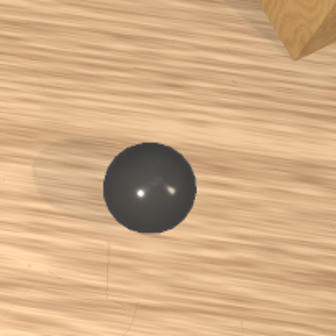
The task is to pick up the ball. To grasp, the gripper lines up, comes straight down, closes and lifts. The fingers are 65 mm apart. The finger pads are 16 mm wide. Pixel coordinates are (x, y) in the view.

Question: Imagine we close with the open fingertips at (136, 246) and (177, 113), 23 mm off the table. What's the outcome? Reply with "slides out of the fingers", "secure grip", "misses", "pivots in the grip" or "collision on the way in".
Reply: secure grip
